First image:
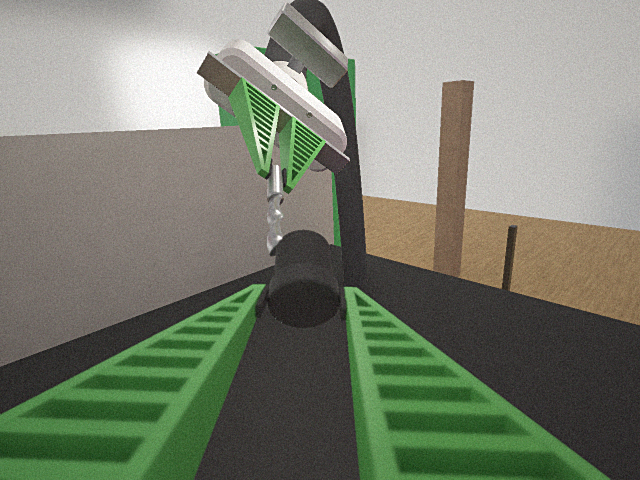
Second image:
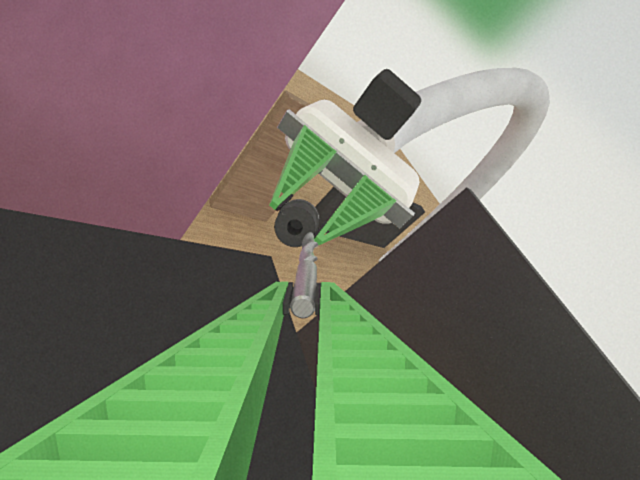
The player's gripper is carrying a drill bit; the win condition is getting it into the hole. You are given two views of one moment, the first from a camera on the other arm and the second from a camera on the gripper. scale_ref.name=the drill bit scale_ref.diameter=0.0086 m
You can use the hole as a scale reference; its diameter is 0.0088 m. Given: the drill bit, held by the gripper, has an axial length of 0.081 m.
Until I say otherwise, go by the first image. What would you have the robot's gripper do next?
Tilt the drill bit's rear end 3.4° to the right and 4.0° toward the viewer, pivoting on its leading end. Move the drill bit 0.0108 m to the right. Then guide it straight in.
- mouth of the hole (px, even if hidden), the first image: [303, 250]
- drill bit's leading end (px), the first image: [277, 249]
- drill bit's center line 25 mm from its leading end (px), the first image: [276, 219]
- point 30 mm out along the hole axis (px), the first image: [302, 211]
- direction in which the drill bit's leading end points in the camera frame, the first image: [0.11, 0.55, -0.82]
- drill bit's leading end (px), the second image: [310, 239]
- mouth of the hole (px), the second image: [294, 227]
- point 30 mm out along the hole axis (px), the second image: [289, 237]
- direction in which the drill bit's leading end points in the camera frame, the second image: [0.01, -0.28, 0.96]
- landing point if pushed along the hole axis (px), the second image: [310, 239]
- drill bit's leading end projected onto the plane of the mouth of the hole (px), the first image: [276, 250]
